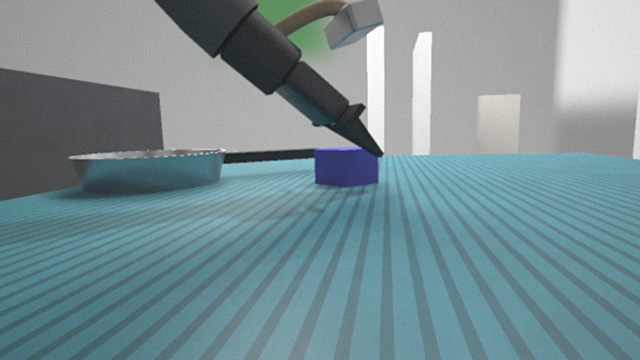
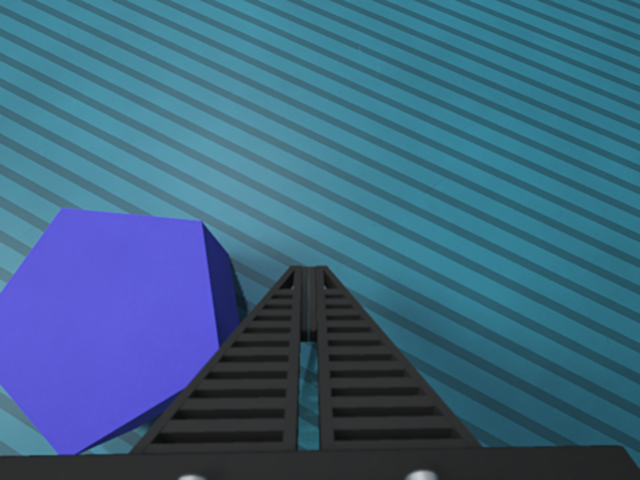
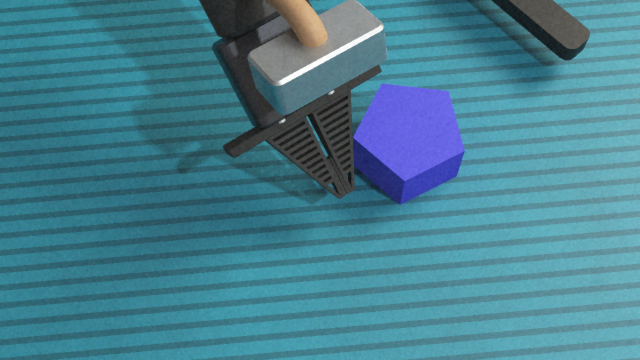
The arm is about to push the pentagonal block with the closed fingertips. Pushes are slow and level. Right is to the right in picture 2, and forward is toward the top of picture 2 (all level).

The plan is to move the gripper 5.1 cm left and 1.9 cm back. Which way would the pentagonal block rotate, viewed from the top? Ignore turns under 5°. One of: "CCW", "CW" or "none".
CW

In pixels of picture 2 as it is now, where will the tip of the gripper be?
[135, 334]

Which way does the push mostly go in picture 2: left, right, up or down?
left

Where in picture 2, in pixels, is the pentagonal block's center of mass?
[137, 318]

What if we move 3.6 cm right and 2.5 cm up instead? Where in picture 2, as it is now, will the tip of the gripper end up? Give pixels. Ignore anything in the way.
[453, 251]

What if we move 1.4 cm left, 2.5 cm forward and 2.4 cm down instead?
[274, 224]

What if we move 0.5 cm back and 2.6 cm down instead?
[308, 299]

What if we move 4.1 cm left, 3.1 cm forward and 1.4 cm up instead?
[172, 160]

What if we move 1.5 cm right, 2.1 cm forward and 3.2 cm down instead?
[345, 240]
